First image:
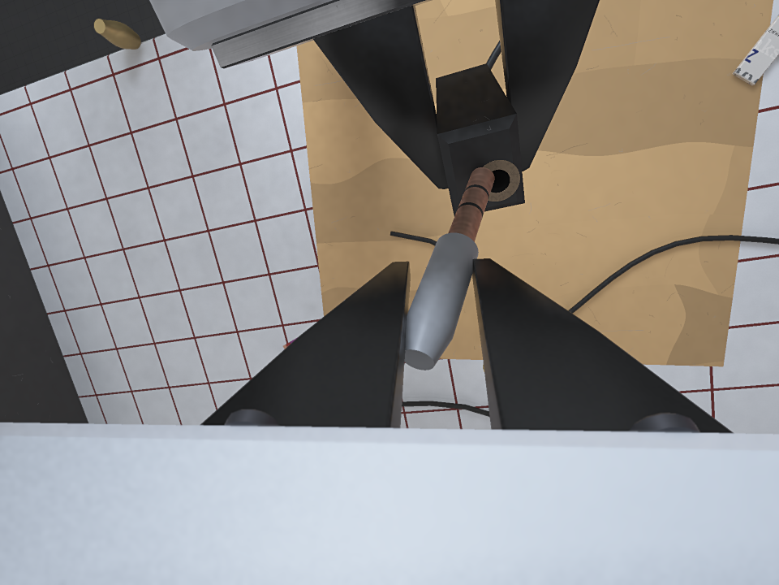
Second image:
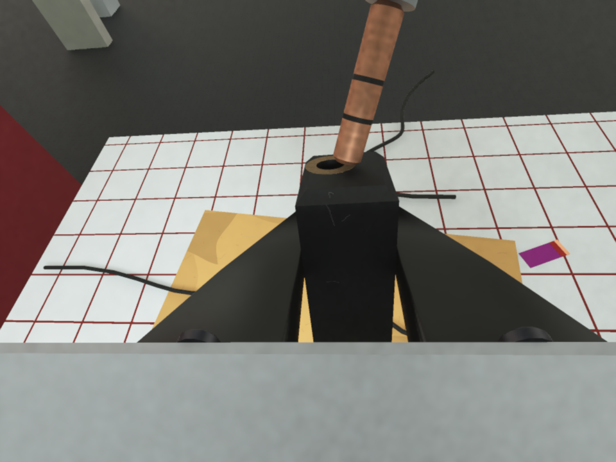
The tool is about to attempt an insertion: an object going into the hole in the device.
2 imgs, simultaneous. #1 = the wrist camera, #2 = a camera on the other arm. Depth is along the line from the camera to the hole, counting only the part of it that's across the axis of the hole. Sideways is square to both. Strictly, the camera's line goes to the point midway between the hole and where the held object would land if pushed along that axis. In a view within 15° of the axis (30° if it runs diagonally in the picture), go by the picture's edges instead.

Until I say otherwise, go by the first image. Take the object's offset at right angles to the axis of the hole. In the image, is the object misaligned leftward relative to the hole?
Yes

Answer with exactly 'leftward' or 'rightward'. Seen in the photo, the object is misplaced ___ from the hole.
leftward

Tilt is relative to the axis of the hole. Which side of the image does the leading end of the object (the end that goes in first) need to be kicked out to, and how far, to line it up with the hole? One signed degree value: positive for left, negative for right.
18.2°

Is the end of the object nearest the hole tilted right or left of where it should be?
right

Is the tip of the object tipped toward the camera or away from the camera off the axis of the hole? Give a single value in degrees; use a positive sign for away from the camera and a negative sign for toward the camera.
-5.0

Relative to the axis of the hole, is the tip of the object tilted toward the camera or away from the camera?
Toward

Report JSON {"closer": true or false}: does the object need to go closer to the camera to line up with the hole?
{"closer": false}

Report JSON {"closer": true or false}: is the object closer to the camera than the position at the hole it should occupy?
{"closer": true}

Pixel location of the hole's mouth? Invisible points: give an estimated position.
(497, 181)

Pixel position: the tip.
(483, 176)

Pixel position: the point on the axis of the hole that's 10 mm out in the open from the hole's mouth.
(502, 197)

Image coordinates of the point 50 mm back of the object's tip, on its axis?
(432, 317)

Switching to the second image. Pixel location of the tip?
(345, 162)

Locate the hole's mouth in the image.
(330, 164)

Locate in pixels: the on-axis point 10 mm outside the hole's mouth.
(327, 120)

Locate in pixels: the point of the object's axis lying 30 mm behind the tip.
(389, 3)

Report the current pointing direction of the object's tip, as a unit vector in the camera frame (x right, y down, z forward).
[-0.21, 0.88, 0.43]

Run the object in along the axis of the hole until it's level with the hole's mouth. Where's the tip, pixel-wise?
(346, 168)

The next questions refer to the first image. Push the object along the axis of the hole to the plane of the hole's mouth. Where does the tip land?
(482, 174)

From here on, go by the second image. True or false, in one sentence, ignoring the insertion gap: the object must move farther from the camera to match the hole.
True, it must move farther from the camera.

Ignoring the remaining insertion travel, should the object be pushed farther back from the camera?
Yes.
